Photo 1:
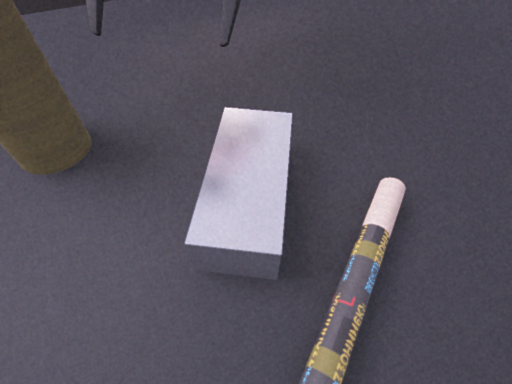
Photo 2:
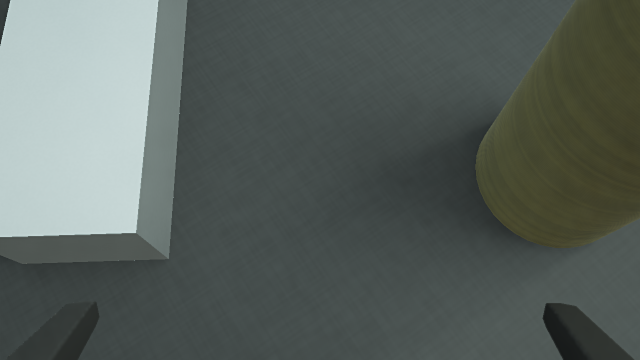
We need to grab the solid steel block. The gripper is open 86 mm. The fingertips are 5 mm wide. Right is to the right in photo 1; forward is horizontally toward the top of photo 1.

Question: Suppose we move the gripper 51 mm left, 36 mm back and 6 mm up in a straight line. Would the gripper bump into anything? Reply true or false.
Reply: true
